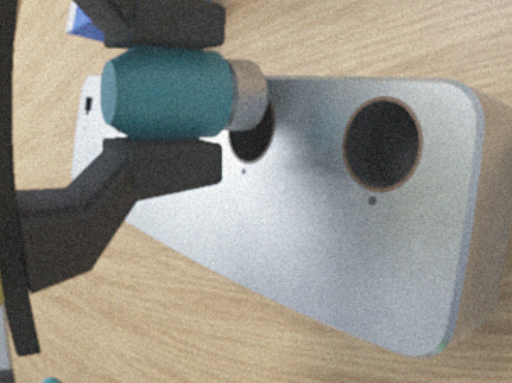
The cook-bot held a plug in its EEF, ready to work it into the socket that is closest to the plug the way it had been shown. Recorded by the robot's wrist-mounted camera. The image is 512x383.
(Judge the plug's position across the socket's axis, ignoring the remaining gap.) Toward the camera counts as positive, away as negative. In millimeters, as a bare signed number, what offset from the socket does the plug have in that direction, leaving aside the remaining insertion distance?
1
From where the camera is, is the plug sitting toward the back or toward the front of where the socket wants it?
front
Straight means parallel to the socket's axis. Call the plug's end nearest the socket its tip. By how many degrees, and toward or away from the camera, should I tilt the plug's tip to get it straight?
6 degrees, away from the camera.
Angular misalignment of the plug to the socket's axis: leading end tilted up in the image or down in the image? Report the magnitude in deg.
Up, 9°
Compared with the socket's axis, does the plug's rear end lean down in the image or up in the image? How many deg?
Down, 9°
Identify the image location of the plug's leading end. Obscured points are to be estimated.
(255,95)
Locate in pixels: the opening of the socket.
(249,127)
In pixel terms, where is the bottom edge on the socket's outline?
(244,161)
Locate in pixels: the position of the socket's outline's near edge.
(272,132)
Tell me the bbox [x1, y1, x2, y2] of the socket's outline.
[228, 93, 273, 161]
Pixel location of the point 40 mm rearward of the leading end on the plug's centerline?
(112,92)
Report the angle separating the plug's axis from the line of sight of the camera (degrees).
56°
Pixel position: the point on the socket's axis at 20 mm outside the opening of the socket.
(189,118)
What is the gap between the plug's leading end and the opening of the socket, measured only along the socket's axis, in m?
0.001 m
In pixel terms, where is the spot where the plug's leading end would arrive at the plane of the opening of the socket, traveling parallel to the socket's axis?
(258,95)
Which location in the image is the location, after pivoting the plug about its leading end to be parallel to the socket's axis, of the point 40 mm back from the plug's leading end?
(121,65)
